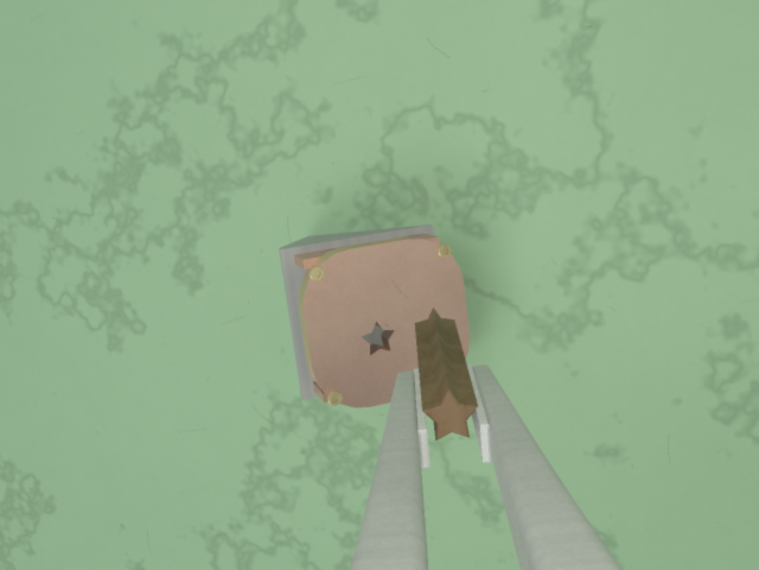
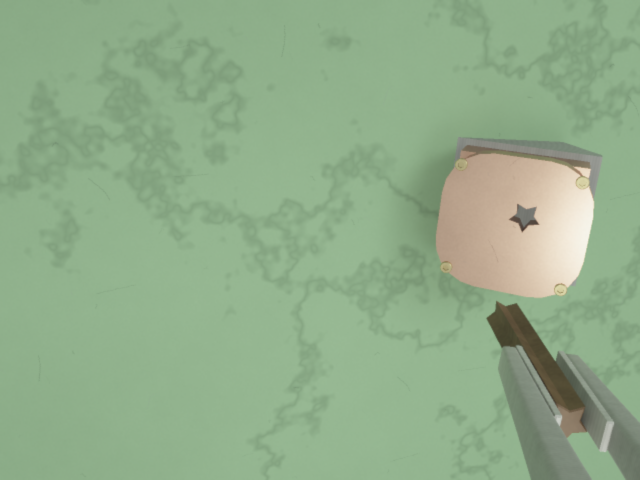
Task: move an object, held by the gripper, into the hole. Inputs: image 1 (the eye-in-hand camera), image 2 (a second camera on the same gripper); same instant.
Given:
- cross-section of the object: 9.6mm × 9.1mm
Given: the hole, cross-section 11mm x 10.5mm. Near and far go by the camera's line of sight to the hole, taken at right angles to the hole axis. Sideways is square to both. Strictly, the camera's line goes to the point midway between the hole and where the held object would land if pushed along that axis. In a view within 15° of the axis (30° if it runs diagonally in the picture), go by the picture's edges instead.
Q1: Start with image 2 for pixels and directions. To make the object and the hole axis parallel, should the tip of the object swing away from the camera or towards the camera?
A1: towards
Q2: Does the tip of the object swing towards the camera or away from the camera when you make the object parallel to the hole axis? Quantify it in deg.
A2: towards, 4°
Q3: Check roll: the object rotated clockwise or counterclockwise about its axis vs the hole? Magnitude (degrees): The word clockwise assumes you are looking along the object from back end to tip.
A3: clockwise, 2°
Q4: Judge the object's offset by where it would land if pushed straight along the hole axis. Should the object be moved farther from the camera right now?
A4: No
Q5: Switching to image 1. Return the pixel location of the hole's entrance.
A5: (378, 339)
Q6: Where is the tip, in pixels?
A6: (435, 327)
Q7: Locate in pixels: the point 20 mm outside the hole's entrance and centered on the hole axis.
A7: (398, 353)
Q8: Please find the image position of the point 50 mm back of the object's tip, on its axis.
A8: (448, 401)
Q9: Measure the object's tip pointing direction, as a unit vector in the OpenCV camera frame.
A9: [0.01, -0.21, 0.98]
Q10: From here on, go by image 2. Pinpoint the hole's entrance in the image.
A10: (524, 217)
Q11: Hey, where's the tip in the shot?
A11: (503, 314)
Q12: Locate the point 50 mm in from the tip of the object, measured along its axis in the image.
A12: (555, 404)
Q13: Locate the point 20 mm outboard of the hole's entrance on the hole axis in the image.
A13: (520, 232)
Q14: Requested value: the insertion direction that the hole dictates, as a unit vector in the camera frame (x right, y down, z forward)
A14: [0.34, -0.26, 0.90]
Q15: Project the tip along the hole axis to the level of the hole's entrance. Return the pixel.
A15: (519, 257)
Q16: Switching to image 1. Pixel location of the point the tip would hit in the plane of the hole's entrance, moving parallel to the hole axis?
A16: (370, 292)
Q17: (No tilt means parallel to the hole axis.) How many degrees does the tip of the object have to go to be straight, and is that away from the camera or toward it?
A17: 13°, toward the camera
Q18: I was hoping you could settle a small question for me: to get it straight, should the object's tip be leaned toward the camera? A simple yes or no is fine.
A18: Yes
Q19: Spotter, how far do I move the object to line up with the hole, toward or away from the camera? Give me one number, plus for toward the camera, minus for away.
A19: -10.2 mm
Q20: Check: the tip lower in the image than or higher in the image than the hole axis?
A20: higher
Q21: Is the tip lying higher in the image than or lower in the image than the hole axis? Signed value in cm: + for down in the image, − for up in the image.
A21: -1.08
